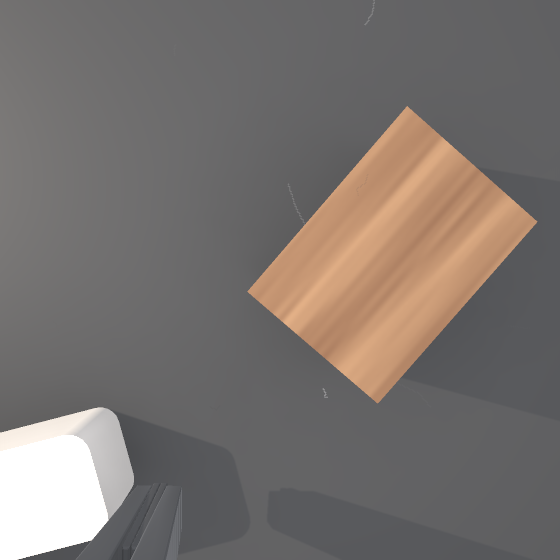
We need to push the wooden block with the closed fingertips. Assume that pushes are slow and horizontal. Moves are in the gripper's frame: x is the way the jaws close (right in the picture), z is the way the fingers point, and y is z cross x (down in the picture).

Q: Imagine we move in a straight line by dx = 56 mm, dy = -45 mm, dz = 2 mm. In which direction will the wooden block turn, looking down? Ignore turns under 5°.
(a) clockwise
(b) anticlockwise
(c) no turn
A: b

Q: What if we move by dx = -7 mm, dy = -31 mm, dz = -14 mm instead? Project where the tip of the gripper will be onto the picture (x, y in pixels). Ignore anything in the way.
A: [107, 389]
